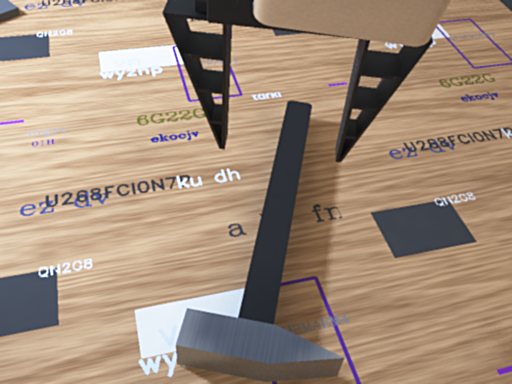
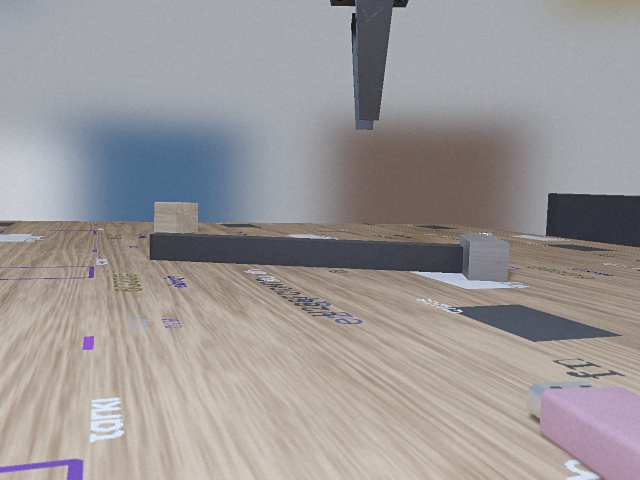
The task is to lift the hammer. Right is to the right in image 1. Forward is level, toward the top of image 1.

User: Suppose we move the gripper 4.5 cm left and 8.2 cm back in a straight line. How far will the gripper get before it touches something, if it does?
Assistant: All the way
